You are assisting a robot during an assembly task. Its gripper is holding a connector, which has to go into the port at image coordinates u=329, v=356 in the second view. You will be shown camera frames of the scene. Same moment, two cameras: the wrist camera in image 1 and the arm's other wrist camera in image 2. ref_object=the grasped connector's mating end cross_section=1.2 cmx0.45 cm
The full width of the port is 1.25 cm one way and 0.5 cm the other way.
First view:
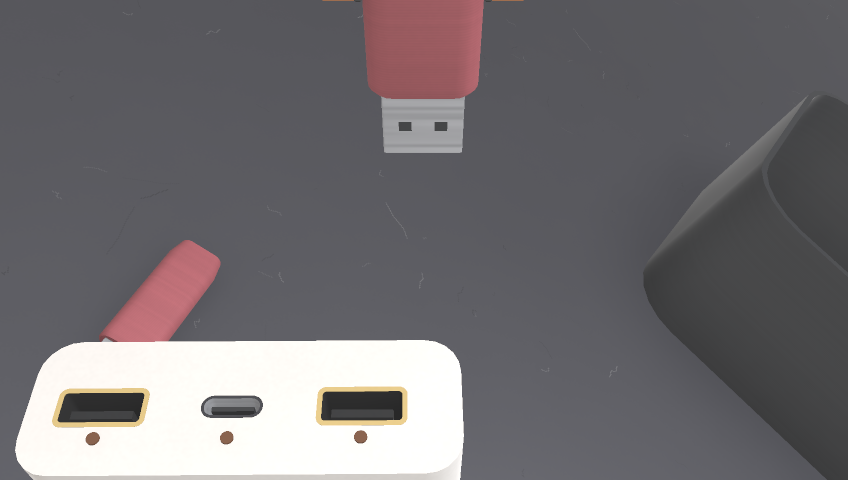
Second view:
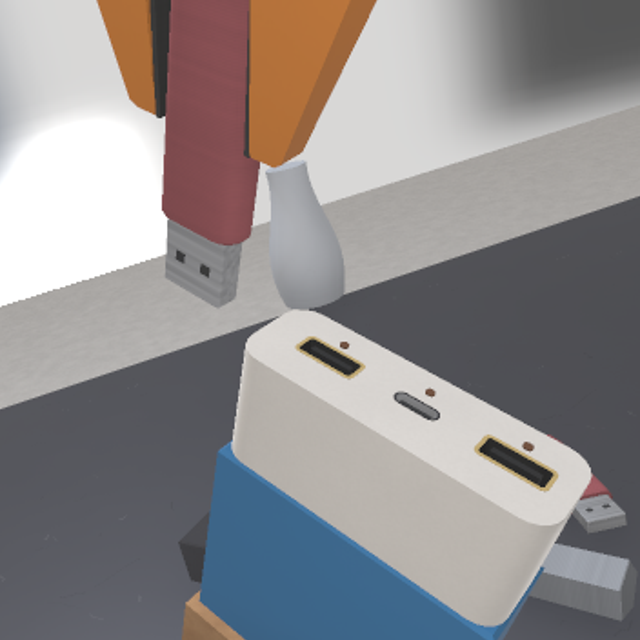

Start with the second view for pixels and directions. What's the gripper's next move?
Shift the connector 25.2 mm right and 21.2 mm to the far side. Then guide it straight in.
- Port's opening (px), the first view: [362, 405]
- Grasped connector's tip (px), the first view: [423, 143]
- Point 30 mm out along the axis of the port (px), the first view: [348, 293]
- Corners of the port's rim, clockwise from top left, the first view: [322, 391], [402, 391], [402, 420], [320, 420]
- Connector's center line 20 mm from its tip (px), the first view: [423, 38]
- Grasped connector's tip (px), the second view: [199, 288]
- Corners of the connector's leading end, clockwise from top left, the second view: [163, 278], [182, 268], [236, 299], [217, 310]
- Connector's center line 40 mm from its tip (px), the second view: [221, 33]
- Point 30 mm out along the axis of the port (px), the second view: [359, 226]
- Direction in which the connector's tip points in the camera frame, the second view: [-0.08, 0.78, 0.62]
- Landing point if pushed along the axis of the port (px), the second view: [189, 405]
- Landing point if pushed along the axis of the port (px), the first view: [423, 246]

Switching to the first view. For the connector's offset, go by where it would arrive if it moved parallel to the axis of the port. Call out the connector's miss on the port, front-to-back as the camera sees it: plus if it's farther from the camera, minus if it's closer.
+30.9 mm

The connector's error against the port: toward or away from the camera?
Away
